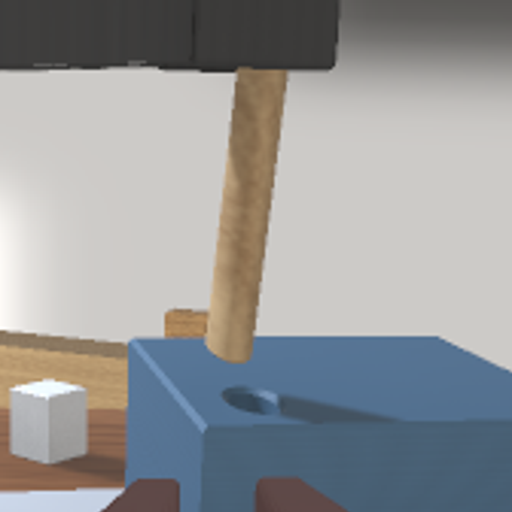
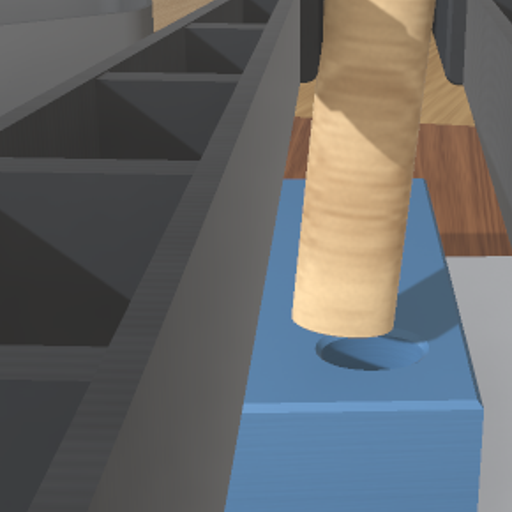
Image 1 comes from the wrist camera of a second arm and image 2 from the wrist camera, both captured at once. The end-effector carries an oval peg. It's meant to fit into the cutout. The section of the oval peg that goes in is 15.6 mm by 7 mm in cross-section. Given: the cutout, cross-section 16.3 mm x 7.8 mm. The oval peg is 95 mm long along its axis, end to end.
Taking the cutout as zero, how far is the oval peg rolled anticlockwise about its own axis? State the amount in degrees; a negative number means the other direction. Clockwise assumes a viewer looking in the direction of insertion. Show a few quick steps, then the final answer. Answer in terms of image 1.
Across its tip, its midline runs from (206, 348) to (249, 351)
Matched to the cutout, that would run from (207, 349) to (249, 350)
So it's rolled about 2° clockwise
So: -2
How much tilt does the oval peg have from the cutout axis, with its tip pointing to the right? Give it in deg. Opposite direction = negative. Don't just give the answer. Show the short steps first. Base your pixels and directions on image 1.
Tip at (228, 349)
30 mm back along its center line: (250, 163)
If it were straight, that would be at (236, 160)
The difference has a component of 14.7 px to the right
At about 6.52 px/mm, that's 14.7 / 6.52 = 2.3 mm
Its tail end leans asin(2.3 / 30) = 4° that way, so its tip points to the left
So: -4
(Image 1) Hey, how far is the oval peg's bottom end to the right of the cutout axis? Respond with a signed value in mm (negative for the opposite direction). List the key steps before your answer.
Tip at (228, 349), cutout at (253, 399)
Gap along the axis ≈ 7.1 mm
Pushed straight in, it lands at (226, 392)
Its miss has a component of 27.5 px to the left
Scale that way ≈ 6.26 px/mm
Offset = 27.5 / 6.26 = 4.4 mm
So: -4.4
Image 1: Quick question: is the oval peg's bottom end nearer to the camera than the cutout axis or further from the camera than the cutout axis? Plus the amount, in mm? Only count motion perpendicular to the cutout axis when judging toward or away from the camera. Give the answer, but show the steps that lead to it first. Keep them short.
Image 1: tip at (228, 349), cutout at (253, 399)
Image 2: tip at (342, 323), cutout at (372, 347)
Let g be the gap along the axis, d the offset away from image 1's camera, and s the offset to the right in image 1
s ≈ -4.4 mm
In image 1 it looks 7.9 mm out along the axis: 0.97 g + 0.24 d = 7.9
In image 2 it looks -4.7 mm across the axis (right is positive): -0.98 d + 0.18 s = -4.7
Solving: g = 7.2 mm, d = 4.0 mm
So: further, 4.0 mm
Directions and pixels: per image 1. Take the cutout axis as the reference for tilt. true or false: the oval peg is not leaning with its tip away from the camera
false
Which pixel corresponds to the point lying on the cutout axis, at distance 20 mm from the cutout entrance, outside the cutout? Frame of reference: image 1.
(259, 275)
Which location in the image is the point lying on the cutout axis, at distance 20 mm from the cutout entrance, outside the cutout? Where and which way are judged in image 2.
(374, 235)
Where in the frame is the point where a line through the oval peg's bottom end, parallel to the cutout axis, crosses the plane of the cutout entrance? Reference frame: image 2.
(341, 363)
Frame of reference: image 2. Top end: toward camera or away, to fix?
toward
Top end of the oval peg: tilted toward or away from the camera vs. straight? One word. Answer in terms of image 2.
away
